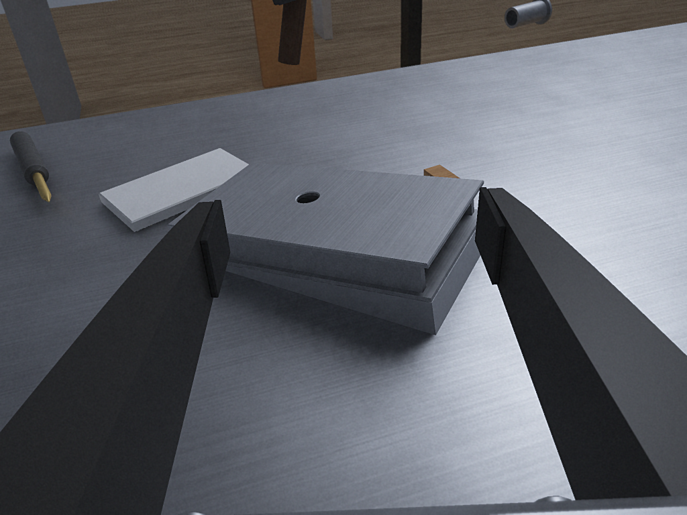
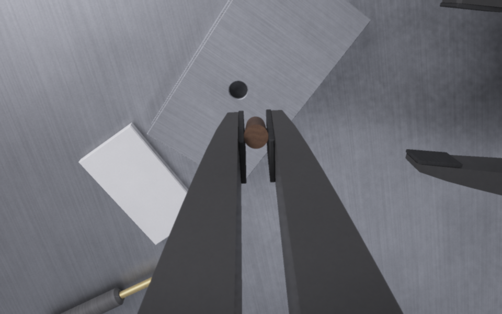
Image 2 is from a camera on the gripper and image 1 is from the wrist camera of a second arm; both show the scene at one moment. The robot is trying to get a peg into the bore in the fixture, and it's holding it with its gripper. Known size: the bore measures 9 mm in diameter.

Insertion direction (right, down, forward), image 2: [-0.01, -0.45, 0.89]
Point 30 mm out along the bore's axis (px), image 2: (237, 112)
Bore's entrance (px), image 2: (238, 90)
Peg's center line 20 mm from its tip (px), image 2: (255, 131)
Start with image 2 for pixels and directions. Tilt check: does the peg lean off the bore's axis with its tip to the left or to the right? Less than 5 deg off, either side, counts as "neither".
neither
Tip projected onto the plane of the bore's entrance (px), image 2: (253, 83)
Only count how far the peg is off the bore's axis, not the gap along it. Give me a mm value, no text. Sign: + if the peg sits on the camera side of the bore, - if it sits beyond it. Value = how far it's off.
3.5
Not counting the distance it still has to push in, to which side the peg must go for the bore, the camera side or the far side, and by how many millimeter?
To the far side, 3.5 mm.
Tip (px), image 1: (288, 62)
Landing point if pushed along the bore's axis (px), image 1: (317, 203)
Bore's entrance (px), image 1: (307, 197)
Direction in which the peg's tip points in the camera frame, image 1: [-0.15, 0.86, 0.49]
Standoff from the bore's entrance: 5.33 cm
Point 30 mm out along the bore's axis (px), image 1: (291, 124)
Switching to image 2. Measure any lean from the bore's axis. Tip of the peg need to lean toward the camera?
Yes
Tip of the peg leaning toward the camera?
No
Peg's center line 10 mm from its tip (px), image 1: (292, 30)
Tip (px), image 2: (255, 125)
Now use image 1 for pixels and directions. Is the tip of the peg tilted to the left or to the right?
The tip is tilted to the left.
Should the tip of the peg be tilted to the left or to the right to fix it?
The tip should be tilted to the right.
